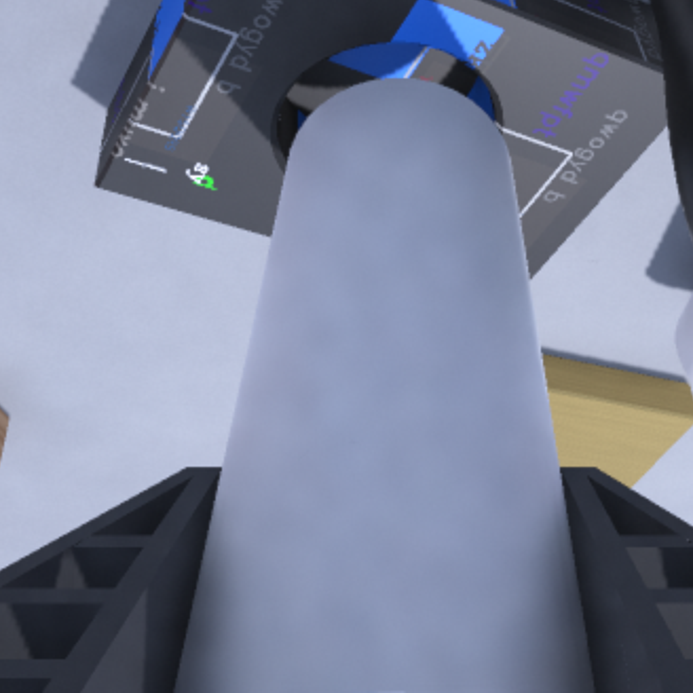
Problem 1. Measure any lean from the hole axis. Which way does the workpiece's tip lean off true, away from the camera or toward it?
Away
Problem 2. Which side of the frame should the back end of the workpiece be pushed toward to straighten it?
Right
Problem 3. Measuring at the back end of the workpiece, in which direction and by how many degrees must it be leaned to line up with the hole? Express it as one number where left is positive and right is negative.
-4.0°
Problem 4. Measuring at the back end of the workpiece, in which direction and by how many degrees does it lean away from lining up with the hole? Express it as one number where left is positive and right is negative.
+4.0°
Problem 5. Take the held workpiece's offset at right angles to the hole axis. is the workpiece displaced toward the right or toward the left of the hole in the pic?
toward the right
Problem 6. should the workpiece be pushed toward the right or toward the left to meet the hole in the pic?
toward the left
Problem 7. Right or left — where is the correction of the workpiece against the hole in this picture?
Left
